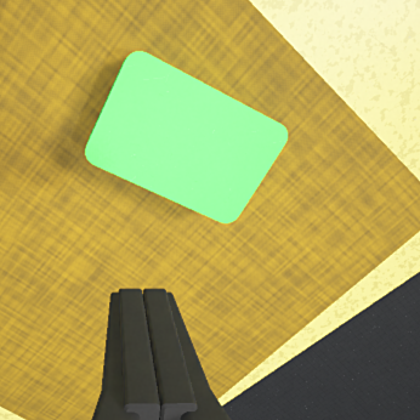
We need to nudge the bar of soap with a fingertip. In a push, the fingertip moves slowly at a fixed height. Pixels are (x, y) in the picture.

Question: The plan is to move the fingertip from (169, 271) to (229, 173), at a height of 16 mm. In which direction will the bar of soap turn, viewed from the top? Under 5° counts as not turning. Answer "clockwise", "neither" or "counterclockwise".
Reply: counterclockwise
